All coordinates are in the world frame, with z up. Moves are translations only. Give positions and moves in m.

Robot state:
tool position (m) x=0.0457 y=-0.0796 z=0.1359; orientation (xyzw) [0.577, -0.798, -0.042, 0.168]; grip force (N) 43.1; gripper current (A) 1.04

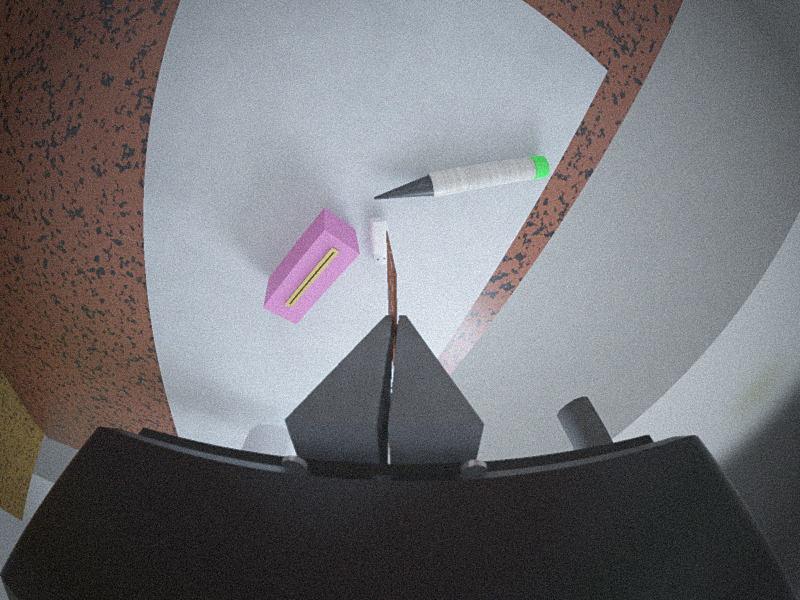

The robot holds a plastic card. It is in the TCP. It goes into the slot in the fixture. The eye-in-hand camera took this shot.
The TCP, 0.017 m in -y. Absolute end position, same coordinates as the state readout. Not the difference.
x=0.0457 y=-0.0966 z=0.1359
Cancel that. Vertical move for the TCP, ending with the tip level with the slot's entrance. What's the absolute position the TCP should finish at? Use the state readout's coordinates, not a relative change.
x=0.0457 y=-0.0796 z=0.1059
